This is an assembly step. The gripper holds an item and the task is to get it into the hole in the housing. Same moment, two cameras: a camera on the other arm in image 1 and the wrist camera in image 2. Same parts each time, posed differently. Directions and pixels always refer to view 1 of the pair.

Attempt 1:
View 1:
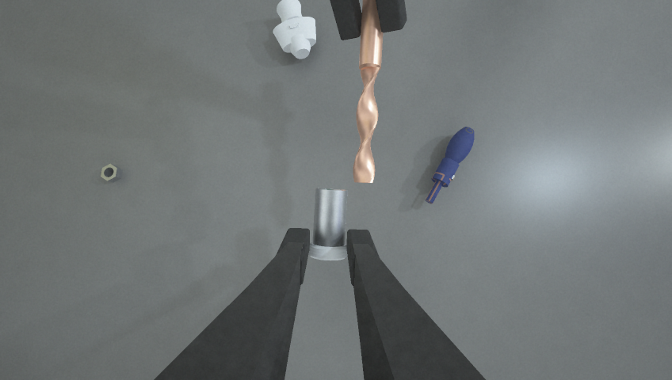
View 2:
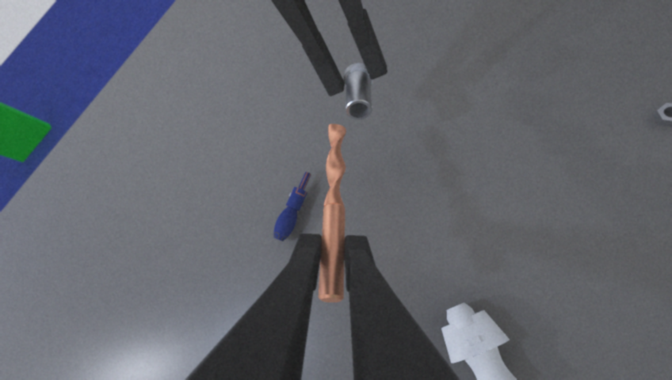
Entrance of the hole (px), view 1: (331, 188)
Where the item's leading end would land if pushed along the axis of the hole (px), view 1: (362, 190)
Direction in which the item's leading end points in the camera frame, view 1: [-0.06, 1.00, 0.01]

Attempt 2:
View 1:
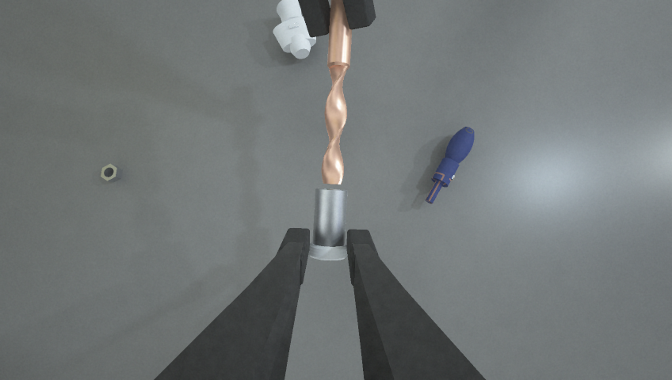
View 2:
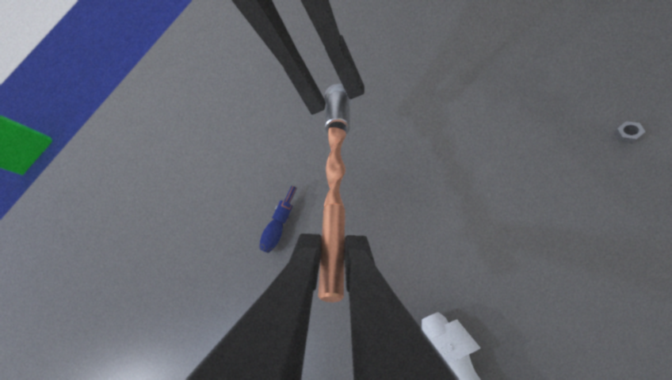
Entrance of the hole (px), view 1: (331, 188)
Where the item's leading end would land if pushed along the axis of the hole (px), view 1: (331, 188)
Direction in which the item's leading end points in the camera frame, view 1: [-0.06, 1.00, 0.01]
